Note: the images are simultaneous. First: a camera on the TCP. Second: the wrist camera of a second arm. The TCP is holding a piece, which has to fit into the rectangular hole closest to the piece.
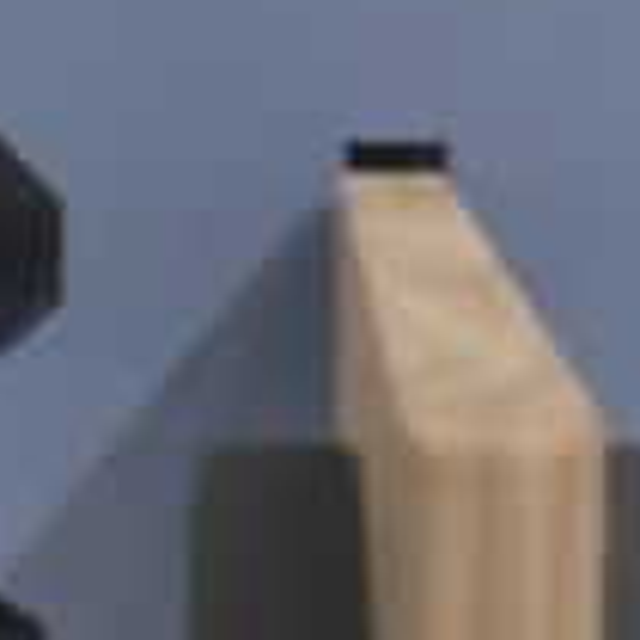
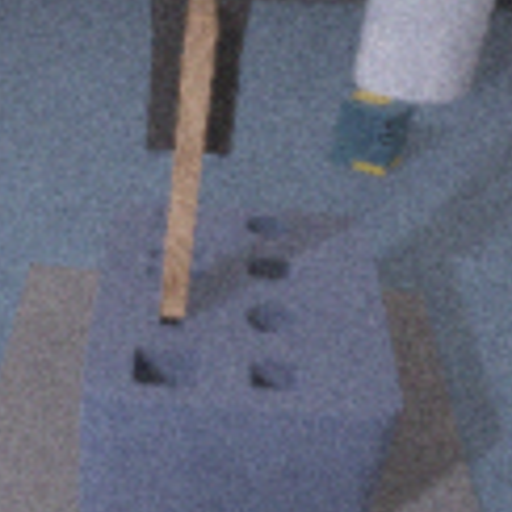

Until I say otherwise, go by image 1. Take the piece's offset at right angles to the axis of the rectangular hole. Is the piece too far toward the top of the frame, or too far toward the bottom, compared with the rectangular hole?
Too far toward the bottom
